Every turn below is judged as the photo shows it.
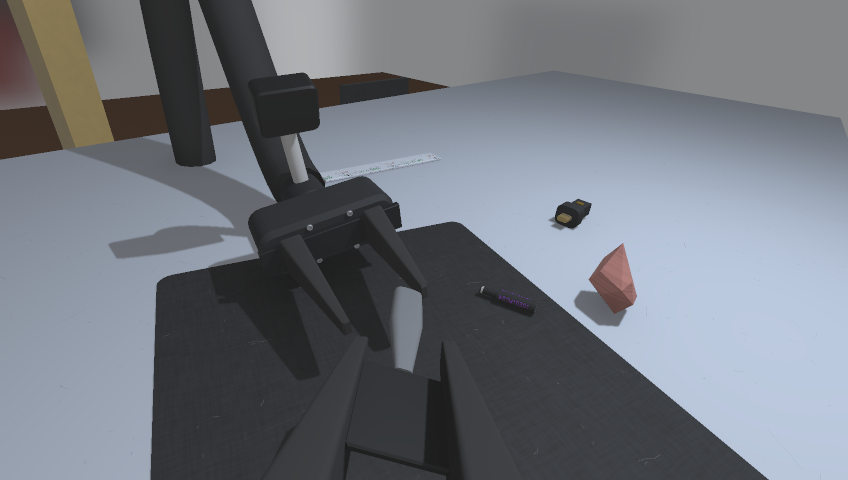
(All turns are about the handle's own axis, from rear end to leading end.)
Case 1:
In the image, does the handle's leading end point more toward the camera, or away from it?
Away
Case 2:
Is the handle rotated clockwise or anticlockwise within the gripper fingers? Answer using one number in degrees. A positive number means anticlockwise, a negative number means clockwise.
-15
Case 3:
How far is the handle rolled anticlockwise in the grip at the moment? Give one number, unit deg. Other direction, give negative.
-15
